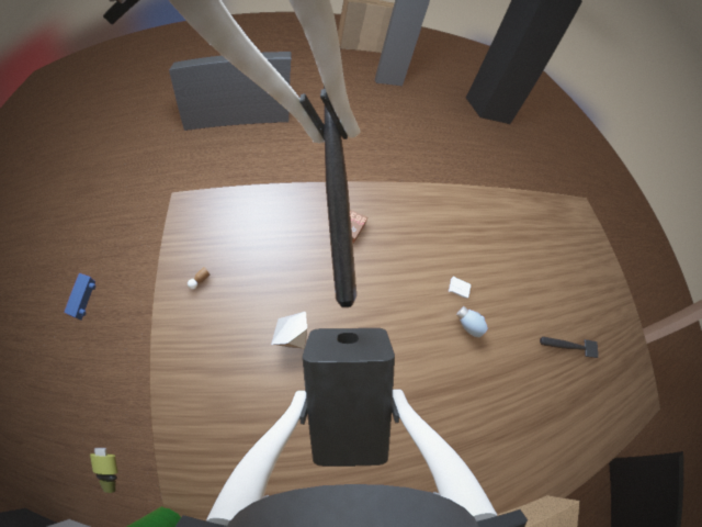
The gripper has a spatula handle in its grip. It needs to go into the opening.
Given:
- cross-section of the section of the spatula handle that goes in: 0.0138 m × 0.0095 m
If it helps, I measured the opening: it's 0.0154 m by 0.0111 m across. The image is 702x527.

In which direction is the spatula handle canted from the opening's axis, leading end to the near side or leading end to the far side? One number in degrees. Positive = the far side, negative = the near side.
0

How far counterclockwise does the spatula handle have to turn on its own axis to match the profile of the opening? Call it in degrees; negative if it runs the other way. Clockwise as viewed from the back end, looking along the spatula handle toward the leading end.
+14

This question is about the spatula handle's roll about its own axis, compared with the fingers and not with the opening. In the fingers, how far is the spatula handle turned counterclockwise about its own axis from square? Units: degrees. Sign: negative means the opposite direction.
+3

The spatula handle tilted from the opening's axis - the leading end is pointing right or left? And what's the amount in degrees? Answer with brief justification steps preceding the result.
Leading end at (347, 305)
50 mm back along its center line: (338, 202)
If it were straight, that would be at (345, 201)
The difference has a component of 7.3 px left
At about 2.13 px/mm, that's 7.3 / 2.13 = 3.4 mm
Its back end leans asin(3.4 / 50) = 4° that way, so its leading end points right
Answer: 4° right

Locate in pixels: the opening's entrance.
(347, 337)

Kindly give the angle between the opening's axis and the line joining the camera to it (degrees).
67

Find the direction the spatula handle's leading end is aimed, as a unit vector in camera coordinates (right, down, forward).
[0.08, 0.99, 0.15]

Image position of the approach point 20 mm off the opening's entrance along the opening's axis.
(347, 300)

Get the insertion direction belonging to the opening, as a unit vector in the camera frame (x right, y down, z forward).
[0.01, 0.99, 0.15]

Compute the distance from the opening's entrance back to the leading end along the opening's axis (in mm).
18.6

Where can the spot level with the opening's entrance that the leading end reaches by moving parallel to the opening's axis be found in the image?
(347, 340)
